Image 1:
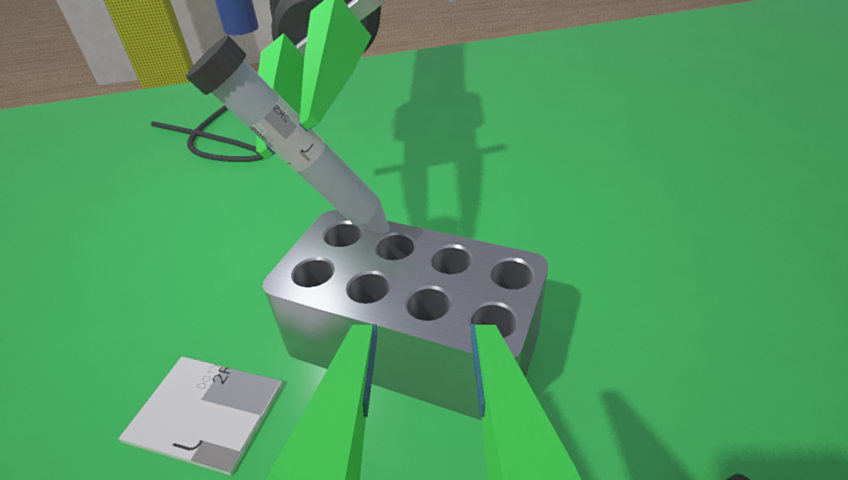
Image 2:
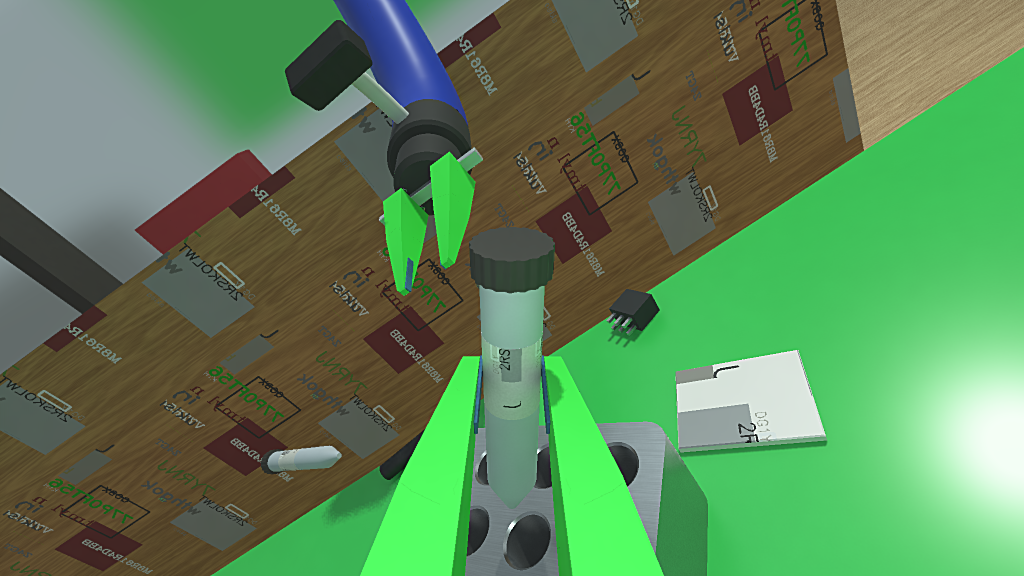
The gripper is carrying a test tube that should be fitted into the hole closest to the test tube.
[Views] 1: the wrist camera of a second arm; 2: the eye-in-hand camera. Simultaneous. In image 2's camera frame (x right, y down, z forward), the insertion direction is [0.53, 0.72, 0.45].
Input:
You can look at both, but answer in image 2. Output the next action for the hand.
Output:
Swing the test tube's tail end 24.9° down in the image and 20.5° farther from the camera, pivoting on its tip. Shift the test tube 6.5 mm down in the image and 2.5 mm closer to the camera. Then push it straight in.
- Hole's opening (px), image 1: (395, 245)
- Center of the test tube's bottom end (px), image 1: (386, 230)
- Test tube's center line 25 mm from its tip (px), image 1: (355, 201)
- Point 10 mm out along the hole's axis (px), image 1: (393, 232)
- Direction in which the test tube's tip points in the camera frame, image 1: [0.57, 0.58, 0.57]
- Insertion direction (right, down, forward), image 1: [0.06, 0.75, 0.66]
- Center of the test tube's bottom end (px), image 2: (511, 503)
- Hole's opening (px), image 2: (526, 539)
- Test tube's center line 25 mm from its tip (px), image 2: (511, 463)
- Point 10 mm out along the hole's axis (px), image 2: (514, 528)
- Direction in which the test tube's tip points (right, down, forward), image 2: [0.00, 0.87, 0.49]
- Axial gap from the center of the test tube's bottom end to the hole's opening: 16.8 mm
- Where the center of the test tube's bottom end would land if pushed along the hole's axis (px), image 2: (532, 522)
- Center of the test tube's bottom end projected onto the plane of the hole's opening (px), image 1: (389, 253)
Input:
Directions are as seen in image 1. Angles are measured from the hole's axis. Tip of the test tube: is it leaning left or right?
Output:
Right.
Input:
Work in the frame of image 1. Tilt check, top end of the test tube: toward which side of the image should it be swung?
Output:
Right
